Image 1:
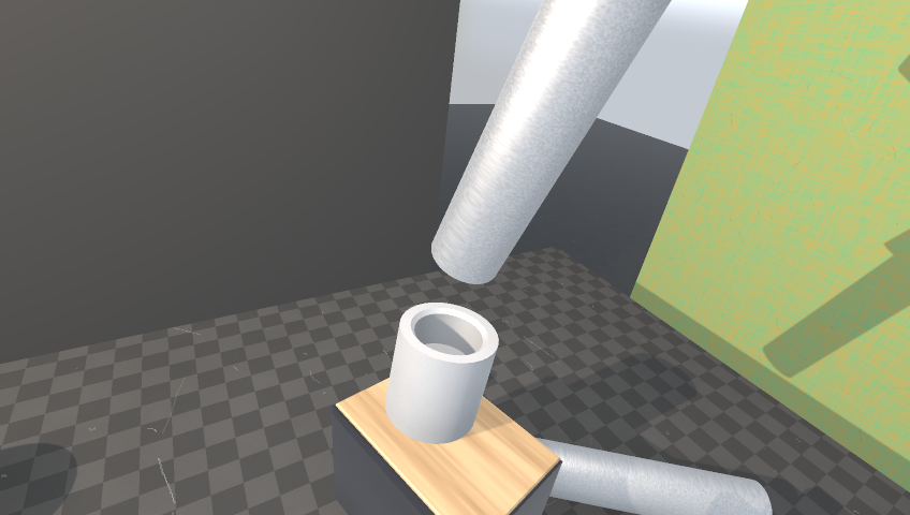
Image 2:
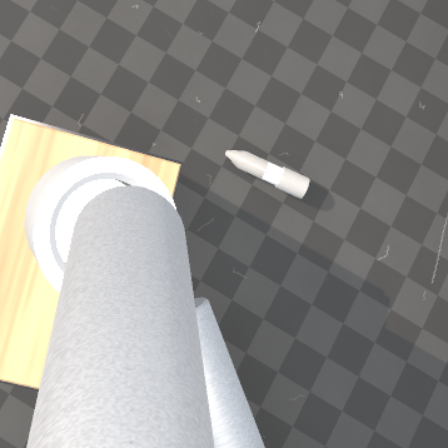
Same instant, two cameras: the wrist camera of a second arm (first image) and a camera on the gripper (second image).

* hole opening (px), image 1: (449, 329)
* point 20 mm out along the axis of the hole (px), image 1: (459, 291)
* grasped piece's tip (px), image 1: (465, 256)
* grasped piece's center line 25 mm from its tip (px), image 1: (489, 211)
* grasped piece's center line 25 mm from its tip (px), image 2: (127, 283)
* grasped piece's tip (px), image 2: (129, 240)
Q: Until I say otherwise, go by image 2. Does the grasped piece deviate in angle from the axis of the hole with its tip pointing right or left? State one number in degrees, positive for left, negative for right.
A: -11
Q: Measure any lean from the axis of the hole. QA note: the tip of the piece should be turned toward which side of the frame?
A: Left
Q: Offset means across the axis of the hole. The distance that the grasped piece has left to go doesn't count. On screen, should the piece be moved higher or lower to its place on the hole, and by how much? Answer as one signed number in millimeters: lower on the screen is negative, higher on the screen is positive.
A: -1 mm
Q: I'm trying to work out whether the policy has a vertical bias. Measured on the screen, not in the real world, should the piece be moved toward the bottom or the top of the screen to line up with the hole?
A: Bottom
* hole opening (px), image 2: (107, 231)
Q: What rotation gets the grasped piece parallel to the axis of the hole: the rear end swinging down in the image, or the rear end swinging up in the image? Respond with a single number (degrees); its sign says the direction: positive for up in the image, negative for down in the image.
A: 16
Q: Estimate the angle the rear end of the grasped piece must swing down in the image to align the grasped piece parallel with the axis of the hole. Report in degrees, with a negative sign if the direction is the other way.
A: -16
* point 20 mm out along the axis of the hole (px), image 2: (118, 238)
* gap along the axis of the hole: 36 mm
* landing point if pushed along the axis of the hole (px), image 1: (447, 328)
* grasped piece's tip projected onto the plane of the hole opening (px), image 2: (107, 227)
